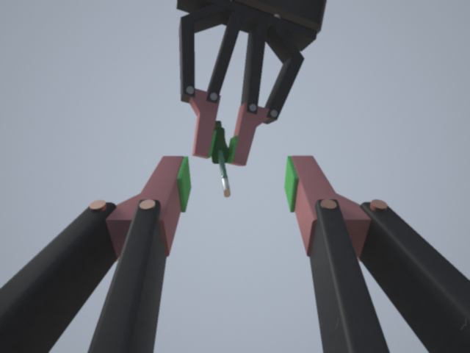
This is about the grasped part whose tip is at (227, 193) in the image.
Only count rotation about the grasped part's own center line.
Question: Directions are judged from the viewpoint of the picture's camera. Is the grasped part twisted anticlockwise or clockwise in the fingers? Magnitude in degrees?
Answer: 19 degrees anticlockwise

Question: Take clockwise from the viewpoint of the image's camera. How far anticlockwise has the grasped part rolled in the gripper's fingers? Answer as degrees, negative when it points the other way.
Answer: 19

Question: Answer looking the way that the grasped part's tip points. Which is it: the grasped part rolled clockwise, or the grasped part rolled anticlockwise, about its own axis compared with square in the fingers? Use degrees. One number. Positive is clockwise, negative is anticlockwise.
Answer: 19
